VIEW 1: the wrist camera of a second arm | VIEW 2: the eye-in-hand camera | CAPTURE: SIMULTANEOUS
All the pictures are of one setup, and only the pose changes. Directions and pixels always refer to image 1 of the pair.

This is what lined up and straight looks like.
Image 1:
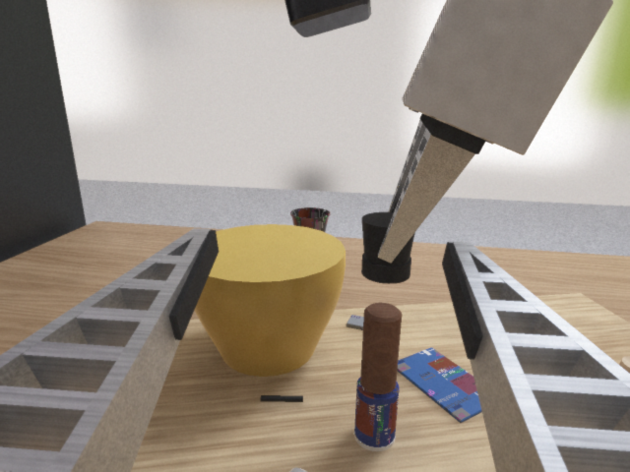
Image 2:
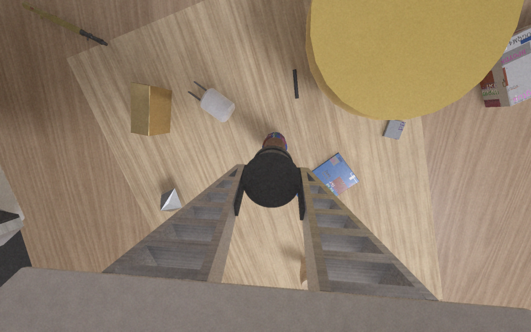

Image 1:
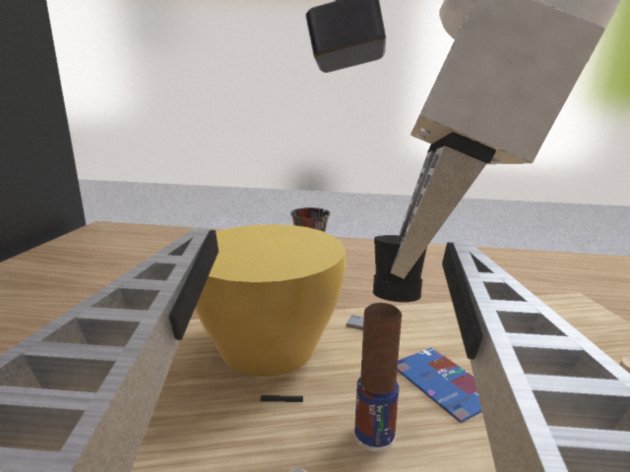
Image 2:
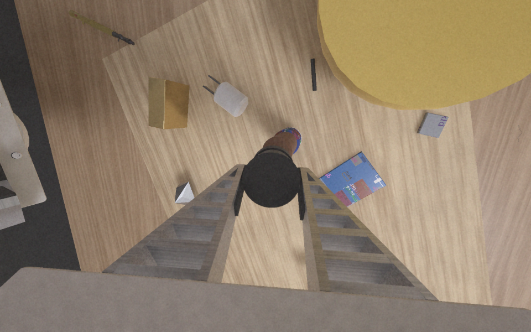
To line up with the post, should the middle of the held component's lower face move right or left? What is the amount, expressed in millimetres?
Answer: Left, 6.9 mm

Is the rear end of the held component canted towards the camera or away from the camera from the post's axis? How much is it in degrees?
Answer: Away, 9°
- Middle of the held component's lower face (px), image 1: (396, 294)
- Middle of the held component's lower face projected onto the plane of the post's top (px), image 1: (395, 311)
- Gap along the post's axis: 10.5 mm

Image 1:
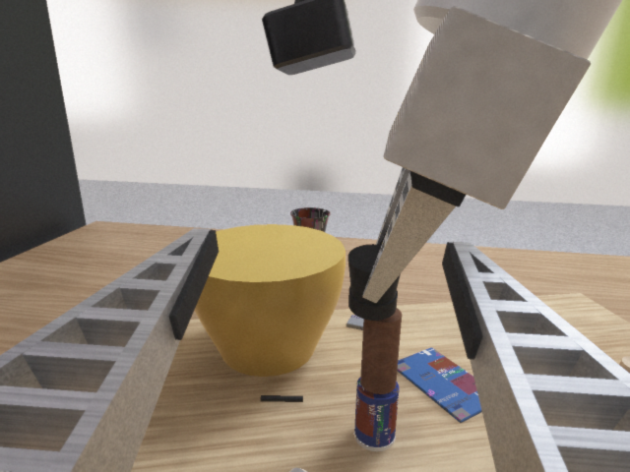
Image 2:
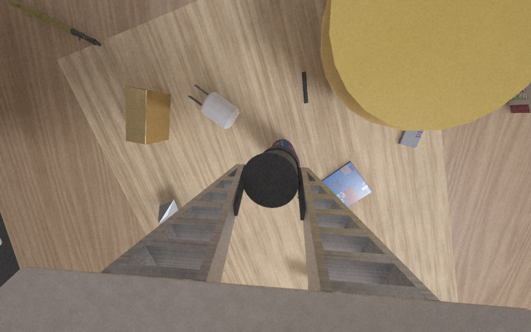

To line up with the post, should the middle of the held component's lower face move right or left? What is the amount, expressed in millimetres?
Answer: Right, 6.2 mm

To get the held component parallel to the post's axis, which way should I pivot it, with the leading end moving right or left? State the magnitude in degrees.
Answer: Right, 1°

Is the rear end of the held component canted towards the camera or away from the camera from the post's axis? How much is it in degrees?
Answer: Towards, 10°
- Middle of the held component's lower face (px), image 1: (372, 305)
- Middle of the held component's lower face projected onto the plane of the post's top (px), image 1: (371, 312)
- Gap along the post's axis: 4.3 mm

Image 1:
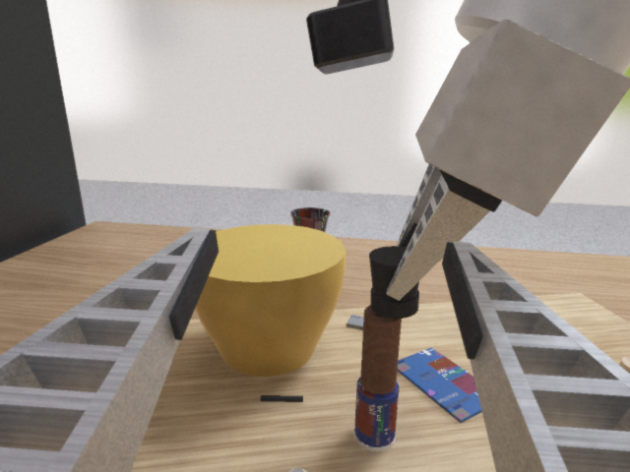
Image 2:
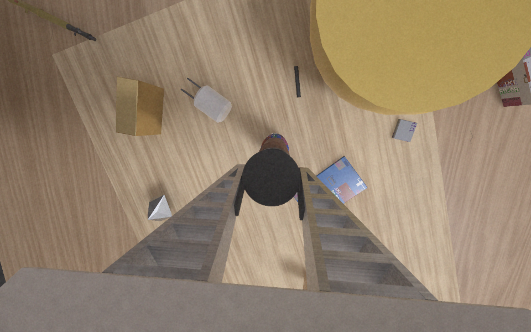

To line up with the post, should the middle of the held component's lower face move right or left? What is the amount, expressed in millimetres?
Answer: Left, 6.1 mm

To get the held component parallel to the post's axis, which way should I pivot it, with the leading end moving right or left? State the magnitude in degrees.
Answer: Left, 2°

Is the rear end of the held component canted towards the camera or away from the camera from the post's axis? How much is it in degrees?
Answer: Towards, 1°
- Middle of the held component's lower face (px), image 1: (394, 306)
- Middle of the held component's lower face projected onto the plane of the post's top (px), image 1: (393, 311)
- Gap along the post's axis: 2.6 mm

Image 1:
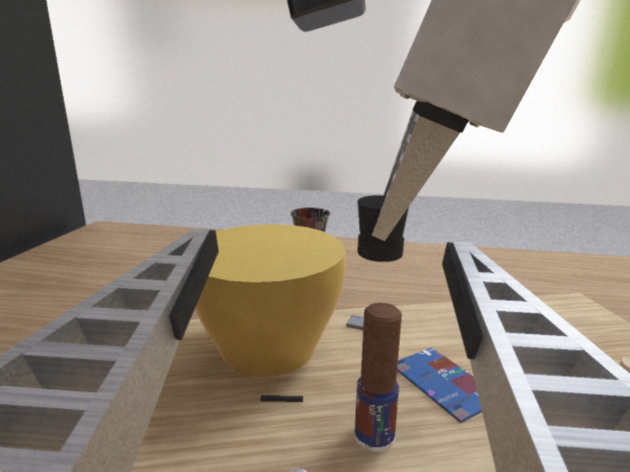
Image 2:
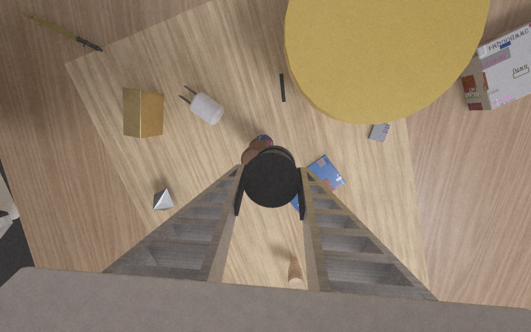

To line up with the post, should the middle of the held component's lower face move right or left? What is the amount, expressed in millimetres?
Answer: Right, 3.9 mm

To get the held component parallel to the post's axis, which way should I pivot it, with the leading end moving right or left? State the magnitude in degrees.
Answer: 0°

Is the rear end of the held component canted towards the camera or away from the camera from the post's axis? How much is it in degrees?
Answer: Towards, 2°
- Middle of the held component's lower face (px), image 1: (380, 253)
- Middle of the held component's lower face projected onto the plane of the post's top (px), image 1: (377, 295)
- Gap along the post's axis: 27.8 mm

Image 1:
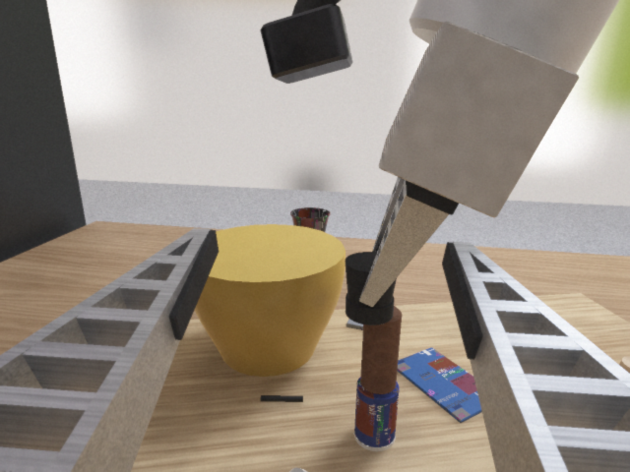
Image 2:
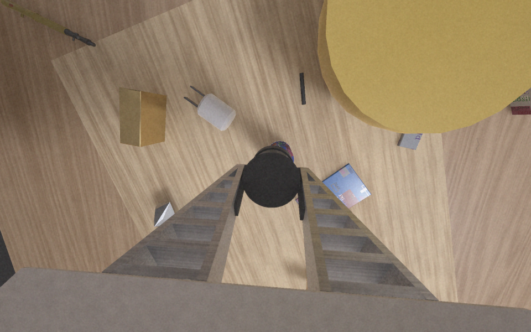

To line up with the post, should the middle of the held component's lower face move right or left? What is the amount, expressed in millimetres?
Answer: Right, 7.7 mm

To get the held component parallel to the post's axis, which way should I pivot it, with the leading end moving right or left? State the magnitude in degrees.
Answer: 0°

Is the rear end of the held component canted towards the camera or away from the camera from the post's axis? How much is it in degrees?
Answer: 0°
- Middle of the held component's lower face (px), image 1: (369, 313)
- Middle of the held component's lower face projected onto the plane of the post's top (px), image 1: (369, 313)
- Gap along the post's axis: 0.1 mm
